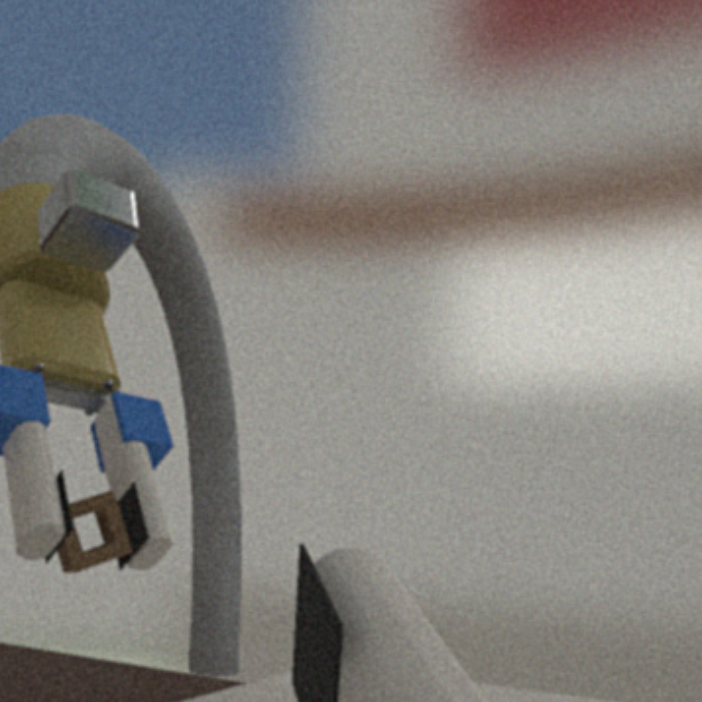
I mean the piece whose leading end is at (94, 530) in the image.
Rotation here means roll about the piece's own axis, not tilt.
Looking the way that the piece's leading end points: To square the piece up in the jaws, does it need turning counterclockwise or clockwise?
Counterclockwise
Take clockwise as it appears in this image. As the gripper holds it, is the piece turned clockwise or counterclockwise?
Counterclockwise
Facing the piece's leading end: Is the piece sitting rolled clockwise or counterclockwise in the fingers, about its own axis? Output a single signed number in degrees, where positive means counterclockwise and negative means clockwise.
23
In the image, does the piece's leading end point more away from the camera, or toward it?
Toward
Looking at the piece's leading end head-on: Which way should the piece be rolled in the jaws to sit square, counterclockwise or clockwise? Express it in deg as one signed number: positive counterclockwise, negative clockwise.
-23
